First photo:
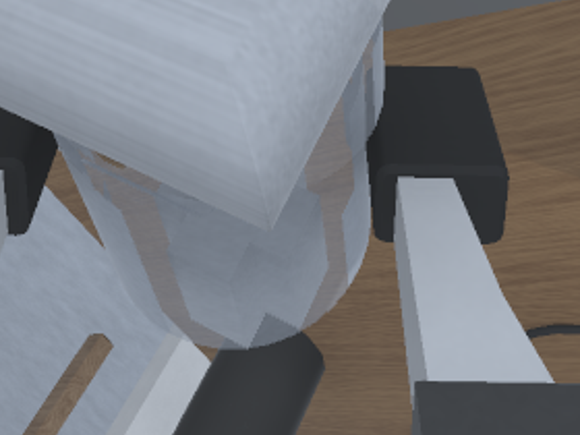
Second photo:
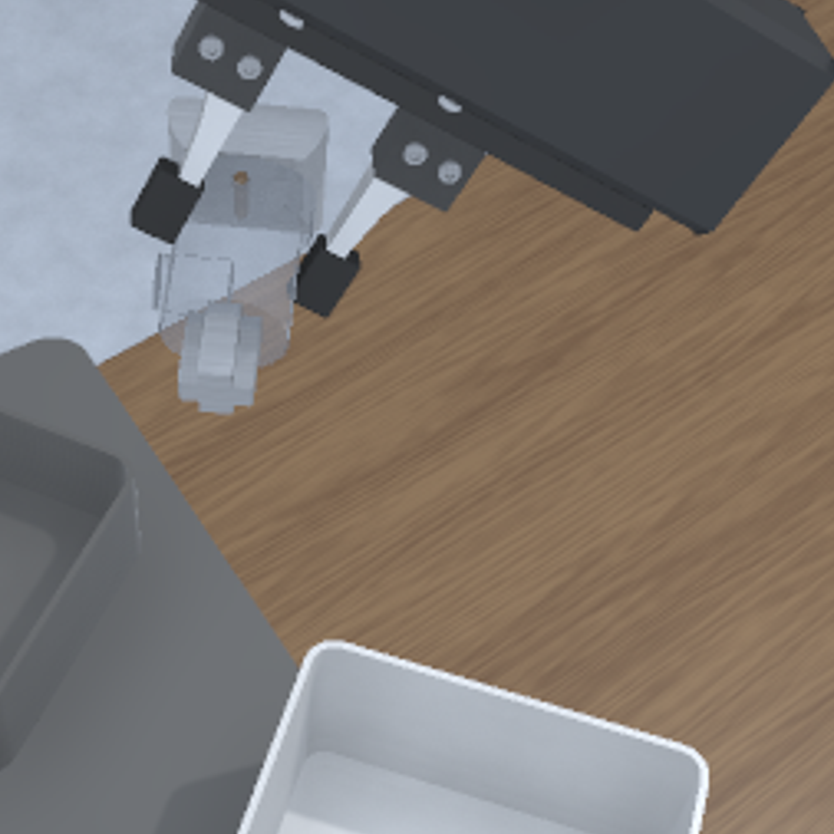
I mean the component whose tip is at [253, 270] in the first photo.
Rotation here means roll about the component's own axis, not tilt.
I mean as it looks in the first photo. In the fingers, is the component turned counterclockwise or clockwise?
clockwise
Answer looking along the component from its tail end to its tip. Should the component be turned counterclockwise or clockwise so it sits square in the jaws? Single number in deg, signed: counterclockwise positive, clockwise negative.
26
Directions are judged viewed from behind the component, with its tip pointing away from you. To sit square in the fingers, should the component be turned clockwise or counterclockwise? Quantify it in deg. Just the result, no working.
26 deg counterclockwise
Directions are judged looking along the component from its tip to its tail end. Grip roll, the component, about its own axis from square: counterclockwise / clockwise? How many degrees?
26 deg counterclockwise
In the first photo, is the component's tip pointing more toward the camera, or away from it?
away
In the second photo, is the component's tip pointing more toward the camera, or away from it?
toward
